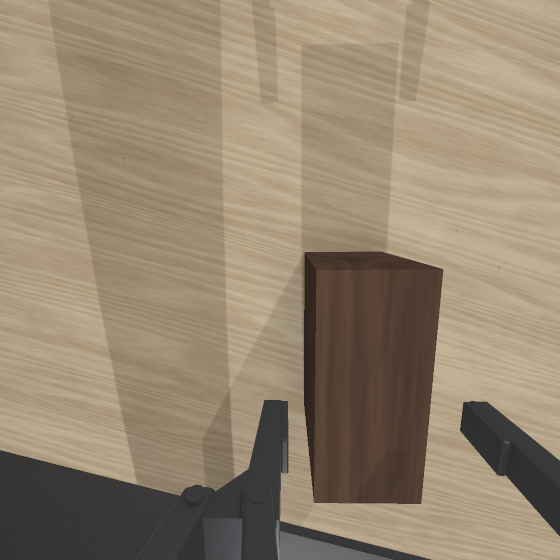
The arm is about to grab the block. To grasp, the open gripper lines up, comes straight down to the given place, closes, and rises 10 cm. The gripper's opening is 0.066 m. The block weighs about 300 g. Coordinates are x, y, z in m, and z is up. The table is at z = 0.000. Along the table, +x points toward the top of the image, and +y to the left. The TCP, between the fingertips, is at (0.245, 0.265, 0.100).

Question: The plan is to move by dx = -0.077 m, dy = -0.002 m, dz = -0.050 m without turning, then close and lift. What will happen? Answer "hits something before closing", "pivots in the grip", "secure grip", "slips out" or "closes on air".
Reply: closes on air
